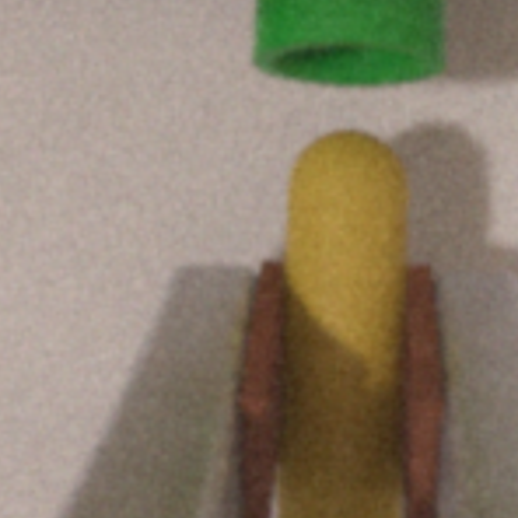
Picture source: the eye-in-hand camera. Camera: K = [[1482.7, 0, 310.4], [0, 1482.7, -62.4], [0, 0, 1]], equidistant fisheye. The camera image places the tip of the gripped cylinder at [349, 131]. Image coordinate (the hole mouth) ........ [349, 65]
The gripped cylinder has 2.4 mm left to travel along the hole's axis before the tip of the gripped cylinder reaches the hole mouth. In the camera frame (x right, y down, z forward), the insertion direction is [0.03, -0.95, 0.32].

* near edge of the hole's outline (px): [349, 49]
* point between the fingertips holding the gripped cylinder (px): [343, 335]
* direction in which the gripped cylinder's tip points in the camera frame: [0.03, -0.95, 0.32]
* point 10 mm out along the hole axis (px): [345, 210]
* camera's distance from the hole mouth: 10.2 cm
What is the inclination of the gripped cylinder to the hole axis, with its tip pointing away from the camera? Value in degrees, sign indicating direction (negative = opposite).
0.0
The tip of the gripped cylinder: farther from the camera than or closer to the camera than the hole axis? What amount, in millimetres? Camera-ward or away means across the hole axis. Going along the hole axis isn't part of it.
10.8 mm farther
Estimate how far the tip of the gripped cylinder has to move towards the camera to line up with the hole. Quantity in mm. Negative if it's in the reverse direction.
10.8
